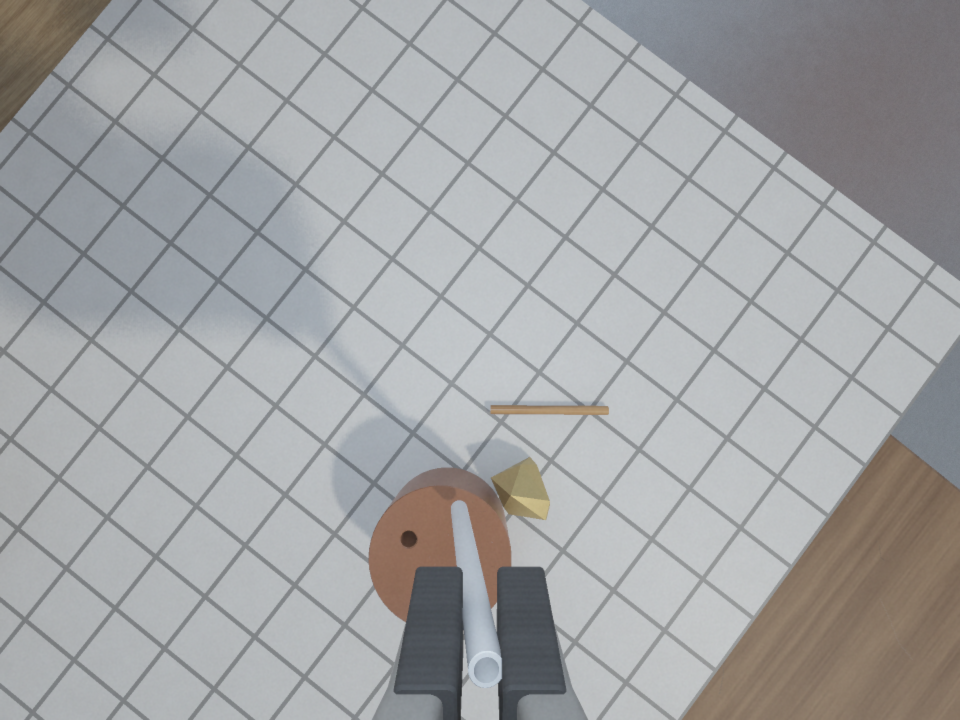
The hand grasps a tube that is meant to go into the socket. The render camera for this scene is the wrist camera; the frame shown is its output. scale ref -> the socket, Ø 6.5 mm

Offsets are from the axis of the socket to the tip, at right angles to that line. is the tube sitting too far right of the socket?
yes
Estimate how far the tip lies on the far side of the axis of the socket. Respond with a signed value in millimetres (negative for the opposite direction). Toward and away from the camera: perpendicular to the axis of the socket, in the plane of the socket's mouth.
-19
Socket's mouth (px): [408, 539]
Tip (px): [459, 508]
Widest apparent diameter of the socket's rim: 17 px
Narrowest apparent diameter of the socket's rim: 16 px
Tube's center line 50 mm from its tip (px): [468, 561]
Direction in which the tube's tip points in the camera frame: [-0.09, 0.04, 0.99]
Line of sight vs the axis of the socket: 21°
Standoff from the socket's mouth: 7 mm
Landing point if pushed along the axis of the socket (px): [459, 503]
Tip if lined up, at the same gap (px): [405, 545]
